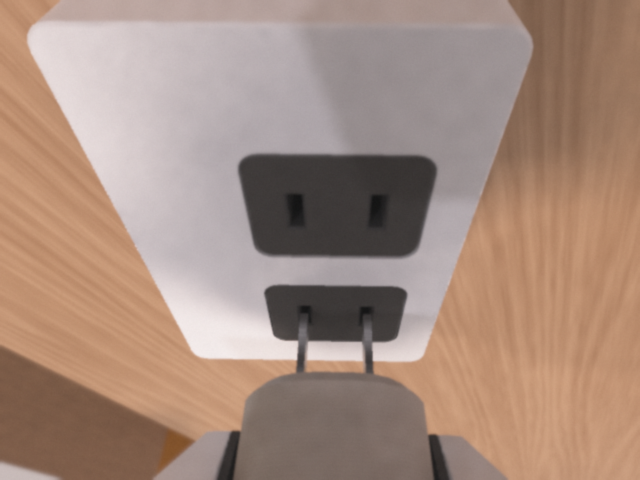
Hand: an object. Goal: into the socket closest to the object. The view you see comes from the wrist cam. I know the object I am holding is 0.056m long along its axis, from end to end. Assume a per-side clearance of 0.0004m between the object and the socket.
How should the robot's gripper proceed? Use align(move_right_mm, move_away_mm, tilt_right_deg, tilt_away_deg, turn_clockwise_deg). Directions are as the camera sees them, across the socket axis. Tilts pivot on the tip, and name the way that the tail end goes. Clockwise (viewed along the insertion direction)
align(0.0, 0.4, 0, 0, 0)

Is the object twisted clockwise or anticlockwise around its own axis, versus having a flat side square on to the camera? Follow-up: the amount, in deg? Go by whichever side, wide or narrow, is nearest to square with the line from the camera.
0°
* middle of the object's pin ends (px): (335,320)
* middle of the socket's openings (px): (335,316)
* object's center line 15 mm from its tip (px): (334,391)
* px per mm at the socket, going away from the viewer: 2.5
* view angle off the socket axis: 59°
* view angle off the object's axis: 60°
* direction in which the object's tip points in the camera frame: [0.02, -0.75, 0.66]
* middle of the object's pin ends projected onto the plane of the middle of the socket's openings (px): (335,315)
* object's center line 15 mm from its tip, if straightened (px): (334,391)
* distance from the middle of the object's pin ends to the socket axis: 0.000 m
